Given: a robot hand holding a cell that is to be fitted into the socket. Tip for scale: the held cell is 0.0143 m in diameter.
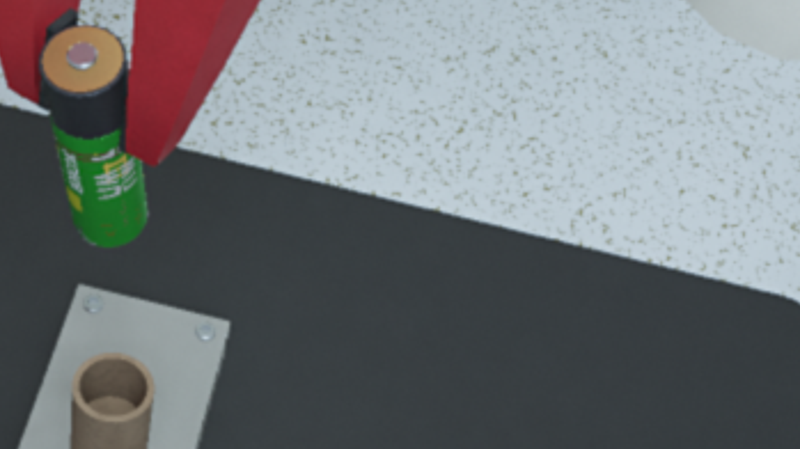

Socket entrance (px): [113, 386]
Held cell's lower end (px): [110, 215]
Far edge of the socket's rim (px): [115, 358]
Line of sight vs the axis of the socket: 33 deg
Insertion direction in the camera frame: [-0.06, 0.61, 0.79]
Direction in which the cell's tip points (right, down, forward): [0.07, 0.47, 0.88]
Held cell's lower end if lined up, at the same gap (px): [125, 223]
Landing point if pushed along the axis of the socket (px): [99, 379]
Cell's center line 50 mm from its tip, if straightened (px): [122, 20]
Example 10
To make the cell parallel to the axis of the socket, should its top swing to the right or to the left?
Right
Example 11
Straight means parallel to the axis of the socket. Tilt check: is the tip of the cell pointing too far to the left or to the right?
right
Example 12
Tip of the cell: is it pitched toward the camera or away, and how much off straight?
Away, 10°
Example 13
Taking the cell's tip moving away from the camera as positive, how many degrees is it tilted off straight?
10°
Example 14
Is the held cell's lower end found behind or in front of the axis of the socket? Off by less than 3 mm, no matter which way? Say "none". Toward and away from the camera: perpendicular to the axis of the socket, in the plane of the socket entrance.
none
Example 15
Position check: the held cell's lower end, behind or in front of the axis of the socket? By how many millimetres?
Behind, 1.7 mm
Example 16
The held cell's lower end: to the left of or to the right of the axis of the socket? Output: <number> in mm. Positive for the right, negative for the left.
-3.1
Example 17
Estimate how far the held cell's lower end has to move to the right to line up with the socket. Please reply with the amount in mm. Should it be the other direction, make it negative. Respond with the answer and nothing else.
+3.1
